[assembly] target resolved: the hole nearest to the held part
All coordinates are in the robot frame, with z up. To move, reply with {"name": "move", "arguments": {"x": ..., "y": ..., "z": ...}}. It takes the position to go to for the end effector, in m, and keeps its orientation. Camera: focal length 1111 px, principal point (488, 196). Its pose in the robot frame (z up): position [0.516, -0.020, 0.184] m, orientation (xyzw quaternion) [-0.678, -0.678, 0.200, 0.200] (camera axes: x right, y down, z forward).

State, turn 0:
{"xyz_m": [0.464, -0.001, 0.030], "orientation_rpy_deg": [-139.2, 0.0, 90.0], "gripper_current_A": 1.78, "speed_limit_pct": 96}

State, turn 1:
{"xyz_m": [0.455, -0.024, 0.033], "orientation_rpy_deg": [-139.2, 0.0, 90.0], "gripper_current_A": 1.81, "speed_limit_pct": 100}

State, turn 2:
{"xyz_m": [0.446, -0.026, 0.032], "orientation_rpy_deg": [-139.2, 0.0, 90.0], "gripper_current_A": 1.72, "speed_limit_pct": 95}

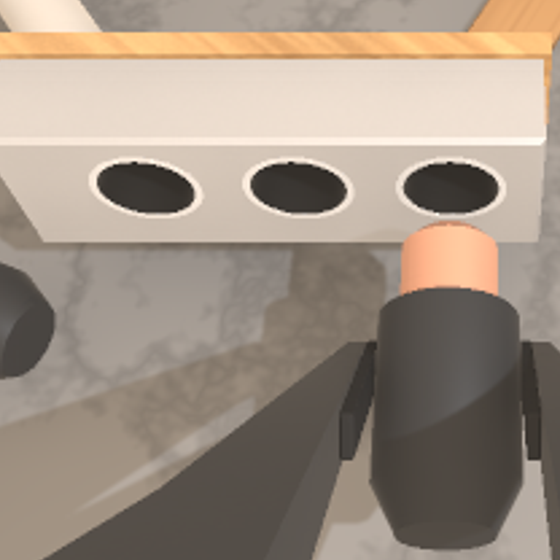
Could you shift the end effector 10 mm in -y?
{"name": "move", "arguments": {"x": 0.446, "y": -0.036, "z": 0.032}}

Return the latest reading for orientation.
[-139.2, 0.0, 90.0]

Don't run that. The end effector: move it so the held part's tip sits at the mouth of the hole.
{"name": "move", "arguments": {"x": 0.437, "y": -0.026, "z": 0.032}}
